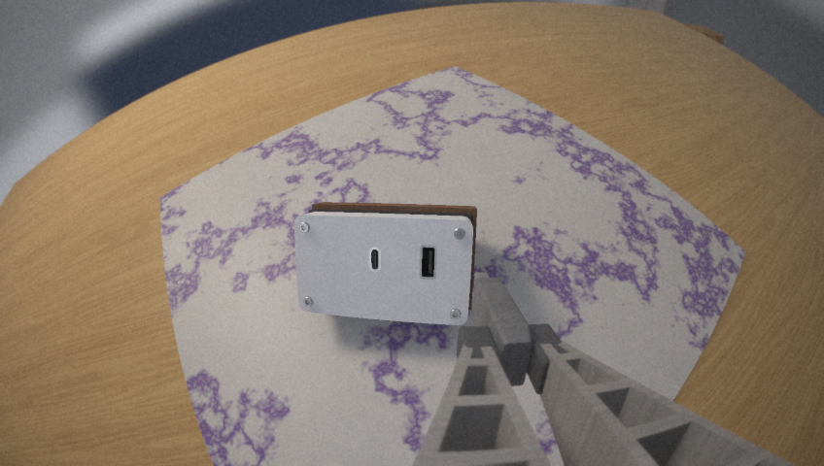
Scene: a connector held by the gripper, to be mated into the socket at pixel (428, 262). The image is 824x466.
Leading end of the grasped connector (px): [479, 286]
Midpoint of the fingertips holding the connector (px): [503, 340]
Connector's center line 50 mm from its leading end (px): [513, 361]
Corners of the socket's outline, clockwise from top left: [422, 247], [434, 247], [433, 277], [421, 276]
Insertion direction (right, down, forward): [0.14, -0.16, 0.98]
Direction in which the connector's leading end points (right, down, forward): [0.02, -0.23, 0.97]

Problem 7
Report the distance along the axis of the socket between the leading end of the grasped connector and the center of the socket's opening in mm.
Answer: Unclear from nearly end-on: roughly 8 to 23 mm. A look from the side would settle it.
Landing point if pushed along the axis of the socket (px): [477, 276]

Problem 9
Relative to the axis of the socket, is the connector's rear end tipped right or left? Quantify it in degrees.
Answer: Right, 7.1°

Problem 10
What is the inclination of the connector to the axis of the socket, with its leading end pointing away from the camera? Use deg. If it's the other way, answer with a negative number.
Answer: -3.9

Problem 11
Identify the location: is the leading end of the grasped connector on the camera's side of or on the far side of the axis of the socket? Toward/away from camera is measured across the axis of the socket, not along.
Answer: Far side
